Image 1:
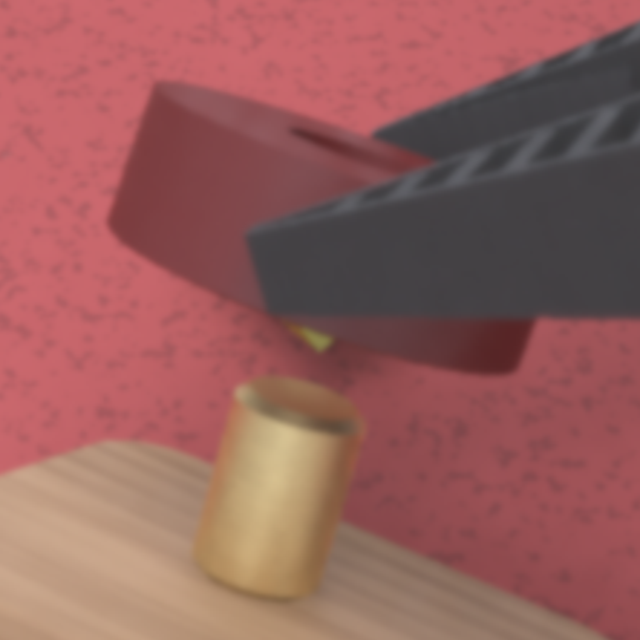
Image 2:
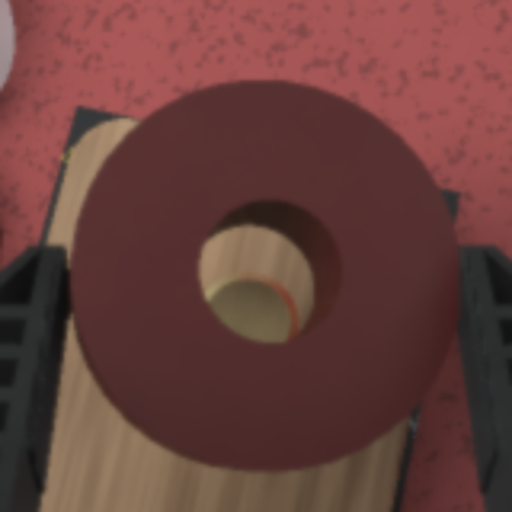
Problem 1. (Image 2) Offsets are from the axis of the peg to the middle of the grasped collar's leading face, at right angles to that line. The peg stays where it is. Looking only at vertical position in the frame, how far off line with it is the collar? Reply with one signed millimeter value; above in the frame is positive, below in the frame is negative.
+2.2 mm

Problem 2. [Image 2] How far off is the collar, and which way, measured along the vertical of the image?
2.2 mm toward the top

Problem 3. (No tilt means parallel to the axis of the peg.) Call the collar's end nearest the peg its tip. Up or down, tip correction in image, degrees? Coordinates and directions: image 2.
Down 3.1°

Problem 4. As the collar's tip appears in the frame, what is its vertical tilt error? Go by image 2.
Tip tilted up

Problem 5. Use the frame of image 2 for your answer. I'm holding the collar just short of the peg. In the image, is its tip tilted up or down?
Up

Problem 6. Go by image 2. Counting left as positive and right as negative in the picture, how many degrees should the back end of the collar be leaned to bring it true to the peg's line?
6.1°
